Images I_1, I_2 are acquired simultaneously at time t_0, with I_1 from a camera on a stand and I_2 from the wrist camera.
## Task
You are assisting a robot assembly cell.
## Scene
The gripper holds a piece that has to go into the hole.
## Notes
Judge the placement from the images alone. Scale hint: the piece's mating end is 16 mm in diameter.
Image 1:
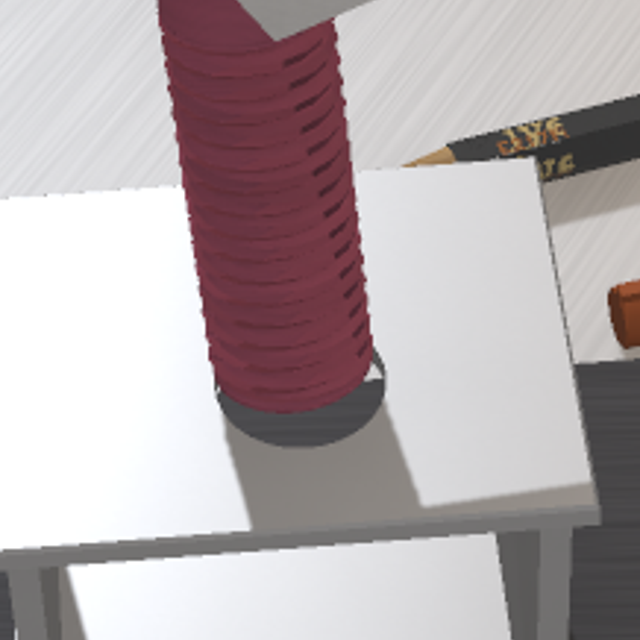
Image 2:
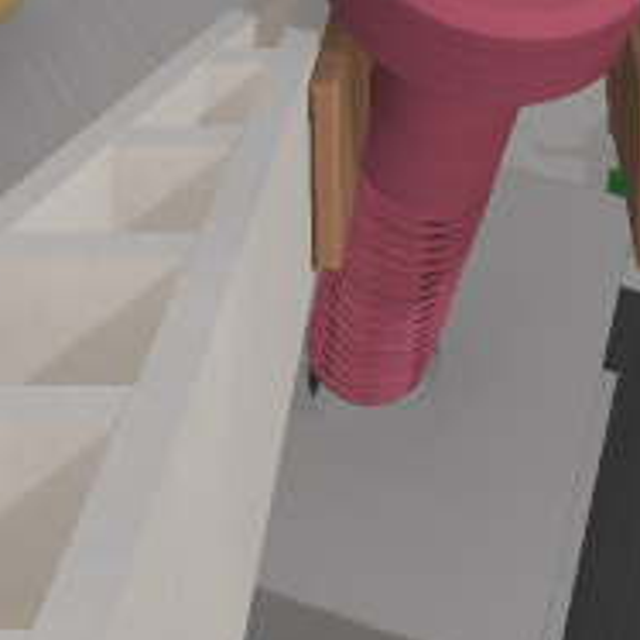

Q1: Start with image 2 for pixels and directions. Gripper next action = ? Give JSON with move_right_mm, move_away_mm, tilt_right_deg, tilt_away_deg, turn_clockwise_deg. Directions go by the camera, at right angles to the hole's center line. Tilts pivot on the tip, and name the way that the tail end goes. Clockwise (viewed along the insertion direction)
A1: {"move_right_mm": 0.3, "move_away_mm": -0.9, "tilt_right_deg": -11, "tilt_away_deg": 2, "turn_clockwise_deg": 0}
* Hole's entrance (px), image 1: [300, 381]
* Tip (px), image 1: [293, 364]
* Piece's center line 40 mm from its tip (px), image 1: [246, 17]
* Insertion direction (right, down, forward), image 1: [0.07, 0.71, 0.70]
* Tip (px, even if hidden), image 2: [369, 343]
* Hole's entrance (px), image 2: [373, 362]
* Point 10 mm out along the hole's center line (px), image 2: [369, 321]
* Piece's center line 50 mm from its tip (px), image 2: [441, 99]
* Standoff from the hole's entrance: 3.2 mm
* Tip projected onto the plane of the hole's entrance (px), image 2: [370, 356]
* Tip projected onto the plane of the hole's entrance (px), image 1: [294, 386]
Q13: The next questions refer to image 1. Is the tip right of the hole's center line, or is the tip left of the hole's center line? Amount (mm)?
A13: Left, 0.6 mm
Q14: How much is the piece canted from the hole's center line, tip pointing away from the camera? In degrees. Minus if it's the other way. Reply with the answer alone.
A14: -11.0
